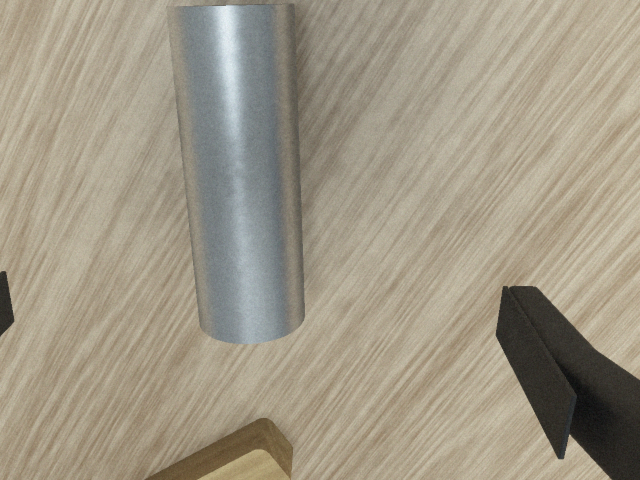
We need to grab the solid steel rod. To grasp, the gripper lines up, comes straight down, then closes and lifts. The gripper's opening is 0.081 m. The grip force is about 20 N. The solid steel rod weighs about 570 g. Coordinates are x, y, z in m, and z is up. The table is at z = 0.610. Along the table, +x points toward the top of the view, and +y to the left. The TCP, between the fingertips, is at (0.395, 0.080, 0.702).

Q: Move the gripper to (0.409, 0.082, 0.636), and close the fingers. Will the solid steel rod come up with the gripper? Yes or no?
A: No

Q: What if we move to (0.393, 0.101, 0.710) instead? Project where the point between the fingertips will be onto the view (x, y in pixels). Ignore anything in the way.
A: (113, 342)

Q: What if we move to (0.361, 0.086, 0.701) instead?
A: (231, 465)

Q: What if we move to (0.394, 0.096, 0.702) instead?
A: (156, 312)
